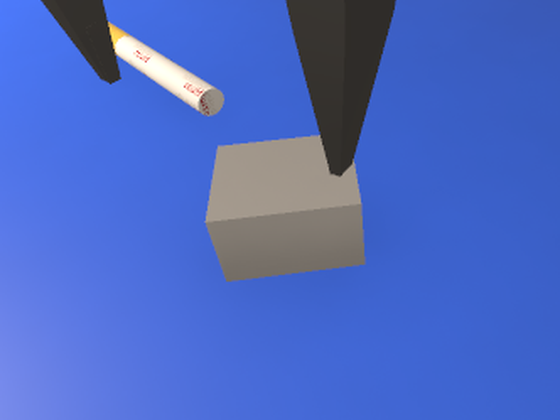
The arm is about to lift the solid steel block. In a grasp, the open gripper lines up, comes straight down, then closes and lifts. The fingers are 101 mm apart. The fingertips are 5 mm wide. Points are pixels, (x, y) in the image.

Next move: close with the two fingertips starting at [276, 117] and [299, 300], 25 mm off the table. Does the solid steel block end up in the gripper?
Yes.
